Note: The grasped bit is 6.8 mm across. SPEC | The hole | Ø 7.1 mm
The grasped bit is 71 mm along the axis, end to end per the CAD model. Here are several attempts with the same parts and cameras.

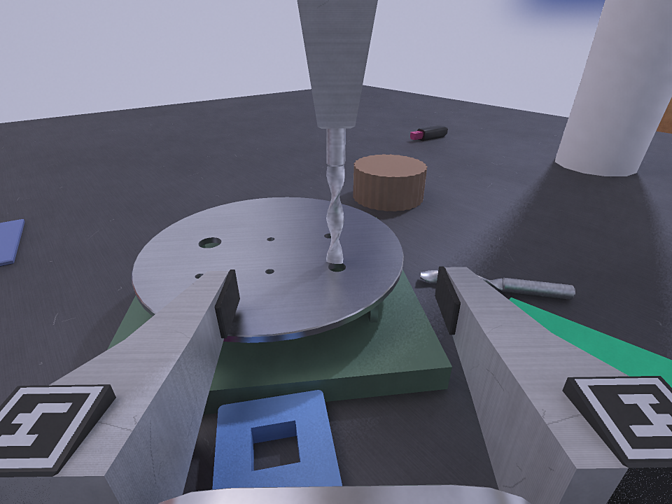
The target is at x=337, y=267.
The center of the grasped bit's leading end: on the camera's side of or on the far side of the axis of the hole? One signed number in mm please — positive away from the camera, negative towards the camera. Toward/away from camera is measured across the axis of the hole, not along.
3.1
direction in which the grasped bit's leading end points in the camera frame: [-0.01, 0.92, 0.39]
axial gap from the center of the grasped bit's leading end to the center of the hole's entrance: 0.4 mm

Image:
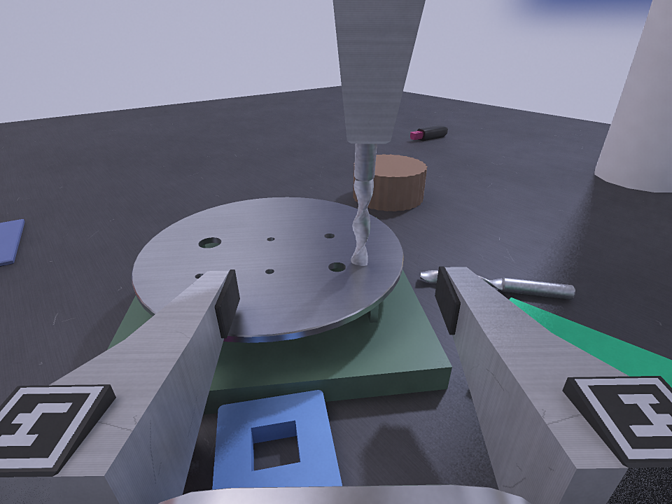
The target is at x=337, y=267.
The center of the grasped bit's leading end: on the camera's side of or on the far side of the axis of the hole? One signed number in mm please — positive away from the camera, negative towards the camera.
2.7
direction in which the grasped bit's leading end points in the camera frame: [0.00, 0.76, 0.65]
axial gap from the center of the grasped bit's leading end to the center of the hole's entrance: 0.5 mm

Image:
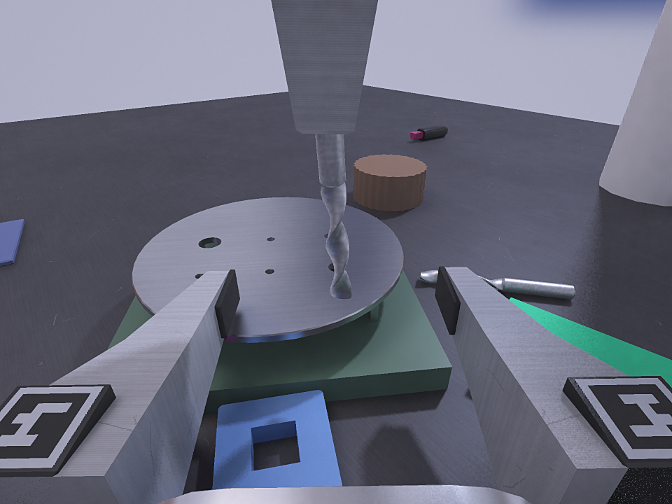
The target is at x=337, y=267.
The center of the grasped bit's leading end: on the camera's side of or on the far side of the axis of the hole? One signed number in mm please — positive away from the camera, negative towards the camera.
-30.9
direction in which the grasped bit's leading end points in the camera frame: [0.06, 0.82, 0.57]
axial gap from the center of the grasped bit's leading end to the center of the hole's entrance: 9.1 mm

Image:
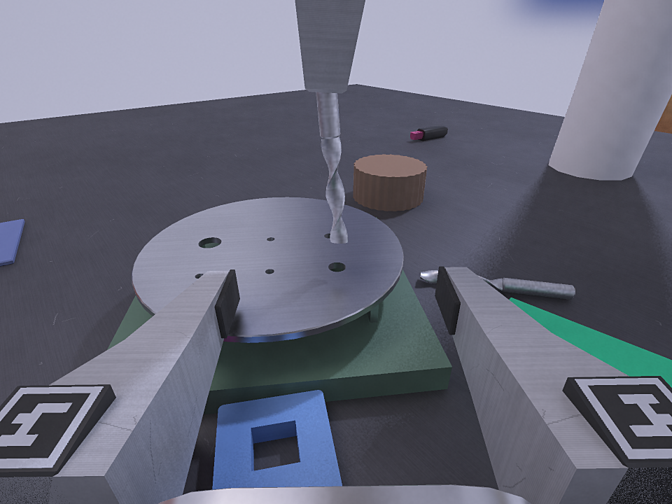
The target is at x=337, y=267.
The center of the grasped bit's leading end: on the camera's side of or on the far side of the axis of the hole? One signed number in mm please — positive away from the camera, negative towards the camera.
-1.0
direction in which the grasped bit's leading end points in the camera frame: [0.08, 0.89, 0.45]
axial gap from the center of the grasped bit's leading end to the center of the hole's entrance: 12.0 mm

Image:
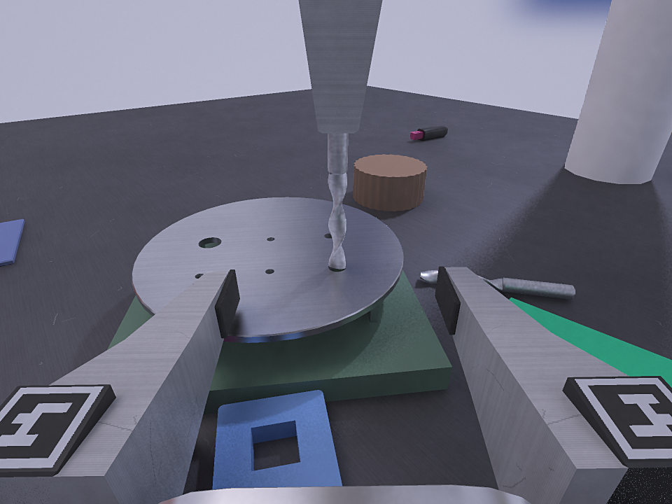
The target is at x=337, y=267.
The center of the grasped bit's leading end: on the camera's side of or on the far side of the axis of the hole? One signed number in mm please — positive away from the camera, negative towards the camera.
0.0
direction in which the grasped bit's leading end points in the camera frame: [0.00, 0.86, 0.51]
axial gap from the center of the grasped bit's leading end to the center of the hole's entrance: 0.2 mm

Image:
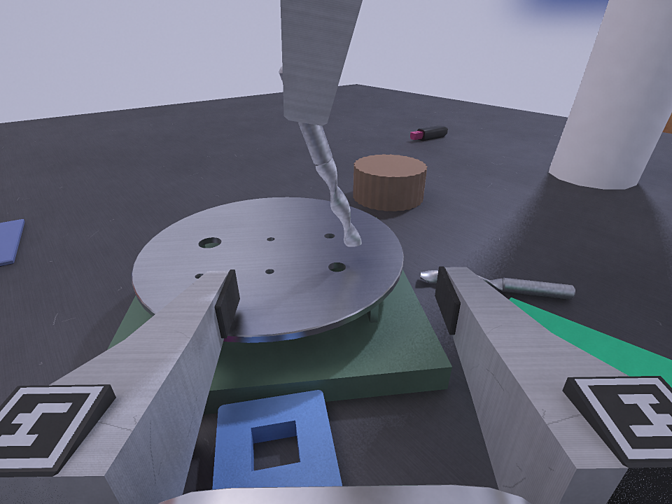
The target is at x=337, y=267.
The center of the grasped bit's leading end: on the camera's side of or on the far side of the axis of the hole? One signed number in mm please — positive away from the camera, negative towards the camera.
6.7
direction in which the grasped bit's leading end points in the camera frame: [0.30, 0.72, 0.63]
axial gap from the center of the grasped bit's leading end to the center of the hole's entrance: 6.8 mm

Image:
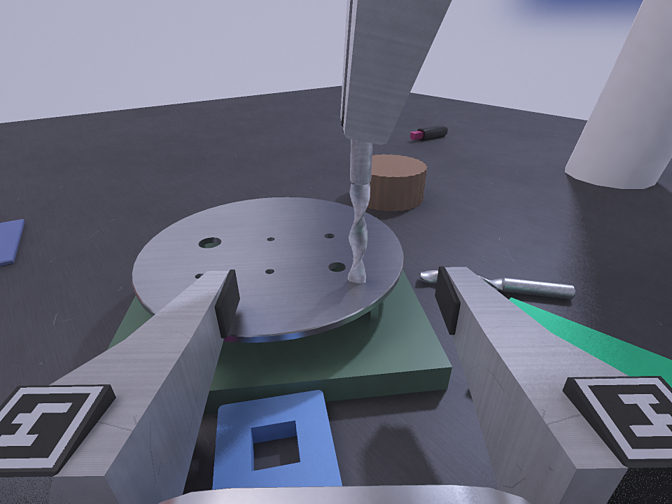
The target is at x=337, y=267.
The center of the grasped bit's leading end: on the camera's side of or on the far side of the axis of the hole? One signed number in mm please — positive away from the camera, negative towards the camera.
-9.5
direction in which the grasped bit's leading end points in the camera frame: [0.00, 0.86, 0.51]
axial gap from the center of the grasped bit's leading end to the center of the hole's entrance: 0.1 mm

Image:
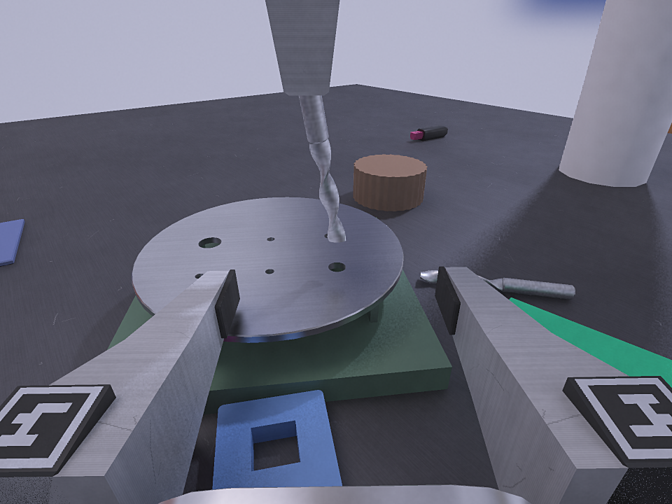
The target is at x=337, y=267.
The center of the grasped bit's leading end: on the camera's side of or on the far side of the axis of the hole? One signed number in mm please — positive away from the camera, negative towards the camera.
-1.2
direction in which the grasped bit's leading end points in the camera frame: [0.16, 0.81, 0.57]
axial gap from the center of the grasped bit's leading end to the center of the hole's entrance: 12.8 mm
